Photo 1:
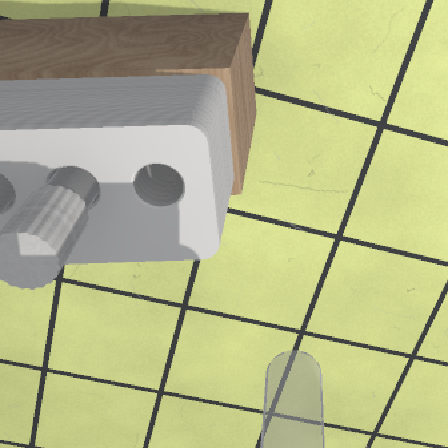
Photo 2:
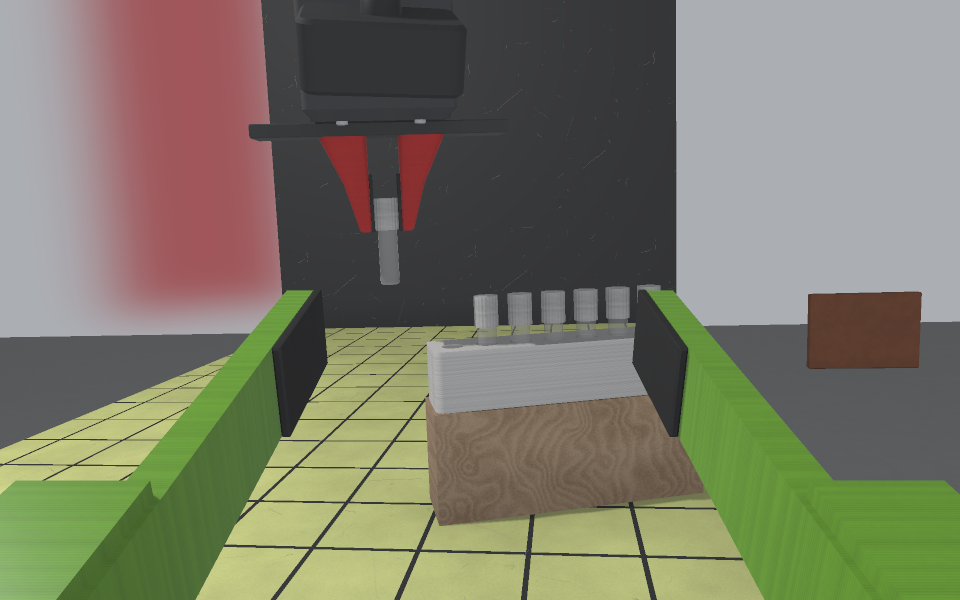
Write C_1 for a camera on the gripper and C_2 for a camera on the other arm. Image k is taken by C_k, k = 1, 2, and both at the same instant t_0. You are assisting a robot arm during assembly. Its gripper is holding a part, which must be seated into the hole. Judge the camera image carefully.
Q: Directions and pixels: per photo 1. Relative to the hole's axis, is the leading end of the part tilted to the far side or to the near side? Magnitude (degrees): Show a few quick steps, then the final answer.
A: If it were straight, the part would be seen about 46° from end-on
It's seen about 43° from end-on
Its tail end leans 46 - 43 = 3° to the near side, so its leading end points to the far side
Answer: far side, 3°
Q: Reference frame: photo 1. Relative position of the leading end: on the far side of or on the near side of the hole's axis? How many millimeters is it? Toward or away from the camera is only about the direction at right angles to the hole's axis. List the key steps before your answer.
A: Photo 1: leading end at (293, 369), hole at (158, 186)
Photo 2: leading end at (390, 283), hole at (452, 346)
Let g be the gap along the axis, d the offset away from photo 1's camera, and s the offset to the right in photo 1
s ≈ 30.0 mm
In photo 1 it looks 19.7 mm out along the axis: 0.54 g + 0.82 d - 0.19 s = 19.7
In photo 2 it looks 31.4 mm out along the axis: 0.98 g + 0.18 d + 0.02 s = 31.4
Solving: g = 29.3 mm, d = 11.7 mm
Answer: far side, 11.7 mm
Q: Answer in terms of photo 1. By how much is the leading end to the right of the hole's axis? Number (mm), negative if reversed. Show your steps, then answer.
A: Leading end at (293, 369), hole at (158, 186)
Gap along the axis ≈ 29.2 mm
Pushed straight in, it lands at (296, 261)
Its miss has a component of 150.3 px right
Scale that way ≈ 5.01 px/mm
Offset = 150.3 / 5.01 = 30.0 mm
Answer: 30.0
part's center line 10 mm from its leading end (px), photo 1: (293, 418)
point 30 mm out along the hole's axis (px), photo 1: (114, 286)
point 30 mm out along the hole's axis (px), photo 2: (450, 282)
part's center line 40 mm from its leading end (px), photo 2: (385, 199)
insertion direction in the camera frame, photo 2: [0.04, 0.99, 0.12]
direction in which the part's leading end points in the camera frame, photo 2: [0.03, 0.98, 0.18]
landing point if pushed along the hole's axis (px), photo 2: (393, 343)
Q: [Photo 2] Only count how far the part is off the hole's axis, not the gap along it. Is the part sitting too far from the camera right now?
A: Yes
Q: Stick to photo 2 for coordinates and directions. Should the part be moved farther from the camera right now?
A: No
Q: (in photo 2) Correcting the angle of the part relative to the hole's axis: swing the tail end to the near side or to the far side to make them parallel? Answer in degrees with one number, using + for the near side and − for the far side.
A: -4
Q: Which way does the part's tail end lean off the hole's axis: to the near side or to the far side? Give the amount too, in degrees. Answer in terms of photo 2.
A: near side, 4°
